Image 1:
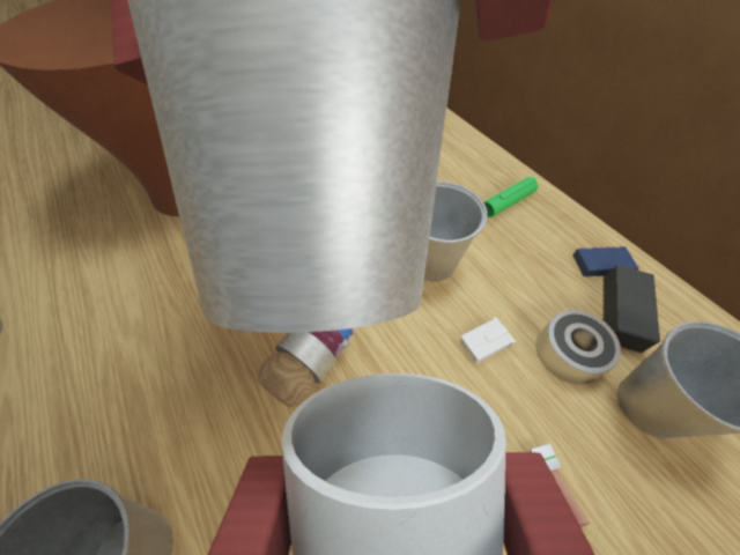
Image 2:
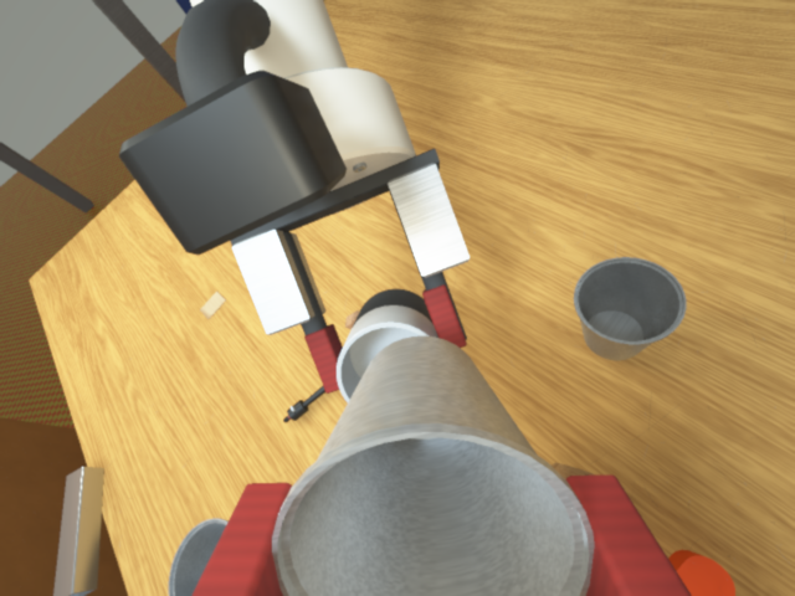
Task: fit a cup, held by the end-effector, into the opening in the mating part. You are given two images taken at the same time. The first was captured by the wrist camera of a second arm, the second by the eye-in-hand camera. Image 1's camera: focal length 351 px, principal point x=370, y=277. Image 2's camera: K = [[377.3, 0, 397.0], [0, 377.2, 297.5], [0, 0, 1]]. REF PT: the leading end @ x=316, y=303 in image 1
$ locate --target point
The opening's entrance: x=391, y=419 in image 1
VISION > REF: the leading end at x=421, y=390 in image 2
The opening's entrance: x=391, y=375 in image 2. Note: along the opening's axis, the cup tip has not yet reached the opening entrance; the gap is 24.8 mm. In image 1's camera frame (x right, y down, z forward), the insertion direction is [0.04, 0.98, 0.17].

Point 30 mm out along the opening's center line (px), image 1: x=385, y=269
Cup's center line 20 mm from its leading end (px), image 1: x=312, y=188
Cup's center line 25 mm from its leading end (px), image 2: x=424, y=444
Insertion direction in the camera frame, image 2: [0.03, -0.25, 0.97]
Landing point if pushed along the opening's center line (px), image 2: x=419, y=358
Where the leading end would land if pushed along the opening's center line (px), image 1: x=326, y=429

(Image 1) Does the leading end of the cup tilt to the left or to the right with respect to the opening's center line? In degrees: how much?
Left, 1°

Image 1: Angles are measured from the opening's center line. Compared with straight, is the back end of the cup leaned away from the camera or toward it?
Away from the camera
